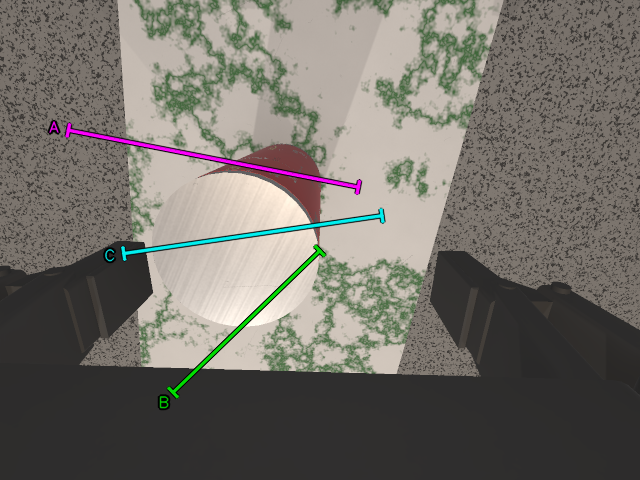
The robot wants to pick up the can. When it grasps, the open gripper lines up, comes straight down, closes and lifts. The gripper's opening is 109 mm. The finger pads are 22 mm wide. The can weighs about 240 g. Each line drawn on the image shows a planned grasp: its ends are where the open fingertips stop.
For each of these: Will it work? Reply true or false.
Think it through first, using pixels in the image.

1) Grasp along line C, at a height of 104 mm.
Open fingertips: (123, 253) and (381, 215)
Way in: clear.
The fingers overlap it by 30 mm from their tips.
Width at the pads: 53 mm
Once gripped, the pads press on it head-on.
Weight: about 240 g
Center of mass: (269, 205), 3 mm horizontally from the middle of where it's gripped
The pads can hold that.
Answer: true
